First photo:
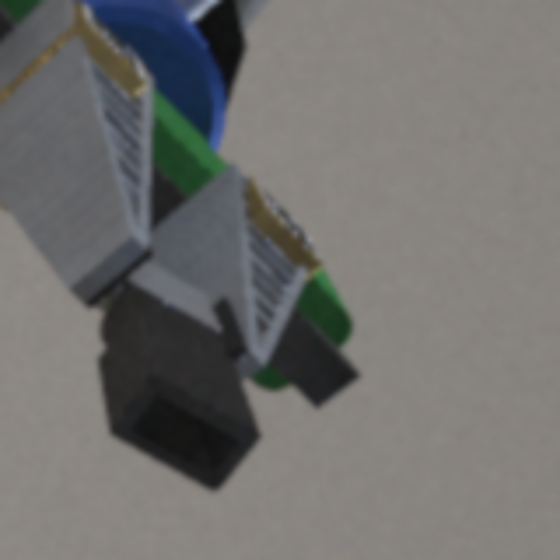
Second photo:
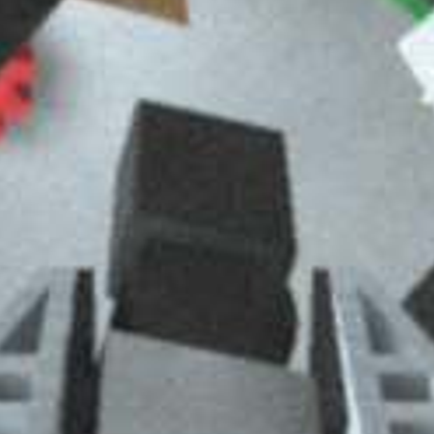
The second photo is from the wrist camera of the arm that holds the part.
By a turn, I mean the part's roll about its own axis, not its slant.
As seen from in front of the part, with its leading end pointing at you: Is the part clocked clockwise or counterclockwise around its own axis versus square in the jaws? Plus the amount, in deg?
15 degrees counterclockwise
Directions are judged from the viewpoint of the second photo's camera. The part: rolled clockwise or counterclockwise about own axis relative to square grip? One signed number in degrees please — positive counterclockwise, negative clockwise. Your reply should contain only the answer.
-15
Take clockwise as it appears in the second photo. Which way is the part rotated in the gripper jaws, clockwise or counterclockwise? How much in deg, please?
15 degrees clockwise
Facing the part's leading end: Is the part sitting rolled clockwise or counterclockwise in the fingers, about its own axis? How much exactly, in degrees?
15 degrees counterclockwise
